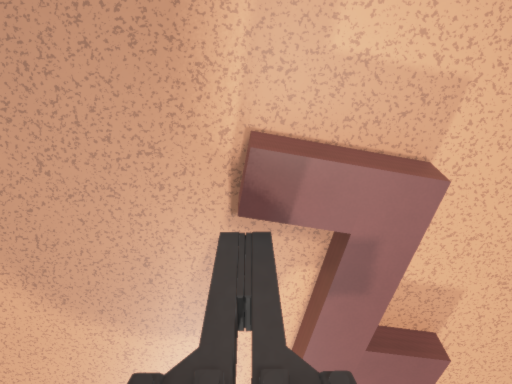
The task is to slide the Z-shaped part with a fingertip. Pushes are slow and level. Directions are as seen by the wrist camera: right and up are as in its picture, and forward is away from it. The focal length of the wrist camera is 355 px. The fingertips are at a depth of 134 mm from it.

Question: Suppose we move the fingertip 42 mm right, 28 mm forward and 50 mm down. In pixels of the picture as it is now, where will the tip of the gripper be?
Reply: (340, 348)

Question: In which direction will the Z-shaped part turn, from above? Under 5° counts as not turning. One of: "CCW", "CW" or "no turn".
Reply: CCW

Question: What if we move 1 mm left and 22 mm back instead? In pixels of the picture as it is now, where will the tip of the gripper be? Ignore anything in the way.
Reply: (241, 260)

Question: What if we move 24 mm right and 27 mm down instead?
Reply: (310, 321)

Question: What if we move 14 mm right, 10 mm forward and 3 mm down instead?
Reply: (282, 251)

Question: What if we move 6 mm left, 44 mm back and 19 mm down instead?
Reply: (218, 352)
